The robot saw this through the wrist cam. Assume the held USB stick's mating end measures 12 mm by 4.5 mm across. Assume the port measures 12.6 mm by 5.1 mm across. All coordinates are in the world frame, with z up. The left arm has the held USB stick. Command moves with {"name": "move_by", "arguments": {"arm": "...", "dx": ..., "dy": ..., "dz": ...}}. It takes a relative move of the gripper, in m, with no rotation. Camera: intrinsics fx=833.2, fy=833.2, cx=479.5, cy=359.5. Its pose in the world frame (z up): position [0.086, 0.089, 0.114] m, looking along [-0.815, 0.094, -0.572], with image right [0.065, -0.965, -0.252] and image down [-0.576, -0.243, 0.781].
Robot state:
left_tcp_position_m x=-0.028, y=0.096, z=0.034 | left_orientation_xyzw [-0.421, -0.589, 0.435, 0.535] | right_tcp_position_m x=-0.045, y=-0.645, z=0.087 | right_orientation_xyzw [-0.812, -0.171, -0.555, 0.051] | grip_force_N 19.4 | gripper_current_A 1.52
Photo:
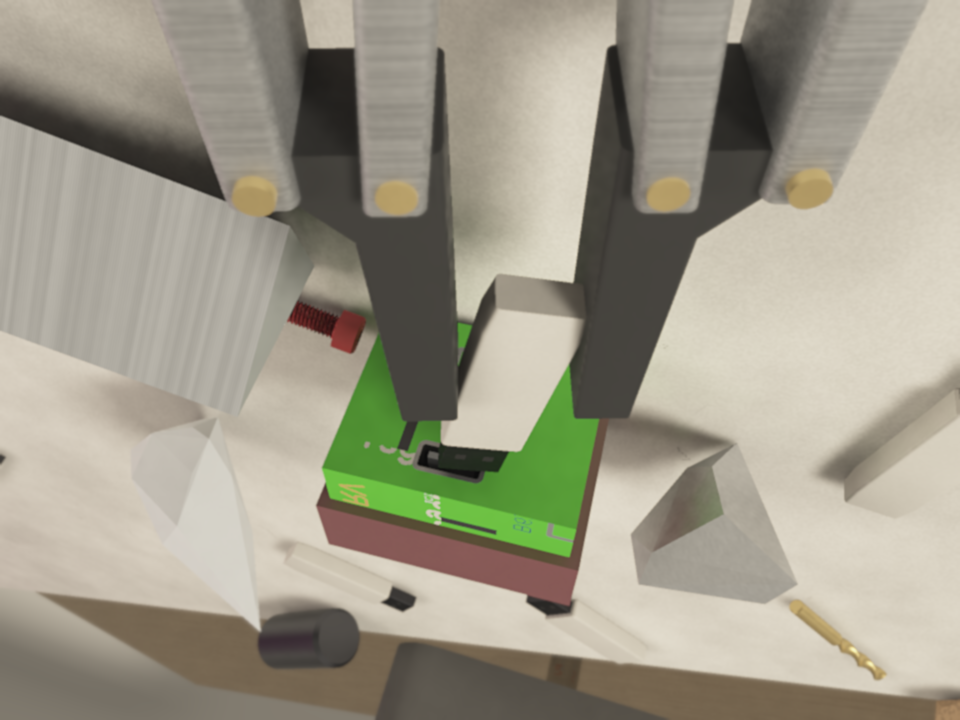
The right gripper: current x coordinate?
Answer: -0.045 m

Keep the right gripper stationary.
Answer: {"name": "move_by", "arguments": {"arm": "right", "dx": 0.000, "dy": 0.000, "dz": 0.000}}

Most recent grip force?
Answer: 19.4 N
